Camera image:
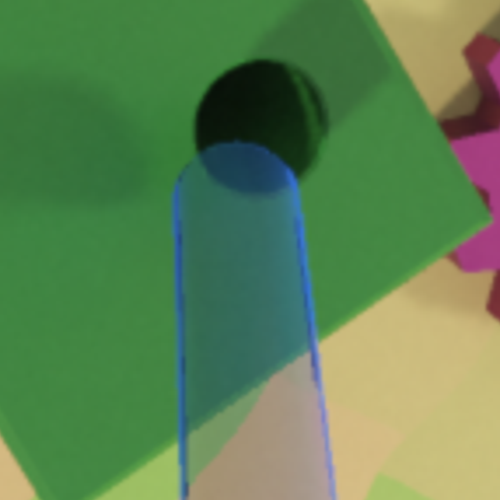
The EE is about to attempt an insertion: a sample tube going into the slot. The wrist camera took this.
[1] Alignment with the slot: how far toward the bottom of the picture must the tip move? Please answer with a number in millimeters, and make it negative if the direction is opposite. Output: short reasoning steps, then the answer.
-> Tip at [235, 191], slot at [260, 128]
Gap along the axis ≈ 5.3 mm
Pushed straight in, it lands at [216, 171]
Its miss has a component of 41.1 px toward the bottom of the picture
Scale that way ≈ 13.32 px/mm
Offset = 41.1 / 13.32 = 3.1 mm
So: -3.1

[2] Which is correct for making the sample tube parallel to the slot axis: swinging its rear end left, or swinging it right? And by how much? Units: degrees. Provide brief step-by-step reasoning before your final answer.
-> Tip at [235, 191]
30 mm back along its center line: [257, 489]
If it were straight, that would be at [371, 334]
The difference has a component of 102.9 px left
At about 16.58 px/mm, that's 102.9 / 16.58 = 6.2 mm
Its rear end leans asin(6.2 / 30) = 12° that way, so its tip points right
So: right, 12 degrees

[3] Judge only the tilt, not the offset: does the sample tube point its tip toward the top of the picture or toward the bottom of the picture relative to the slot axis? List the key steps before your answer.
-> Tip at [235, 191]
30 mm back along its center line: [257, 489]
If it were straight, that would be at [371, 334]
The difference has a component of 160.6 px toward the bottom of the picture
At about 17.21 px/mm, that's 160.6 / 17.21 = 9.3 mm
Its rear end leans asin(9.3 / 30) = 18° that way, so its tip points toward the top of the picture
So: up
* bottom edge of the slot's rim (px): [260, 195]
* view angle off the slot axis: 21 degrees
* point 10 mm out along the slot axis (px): [299, 163]
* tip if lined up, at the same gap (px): [280, 146]
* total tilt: 22 degrees
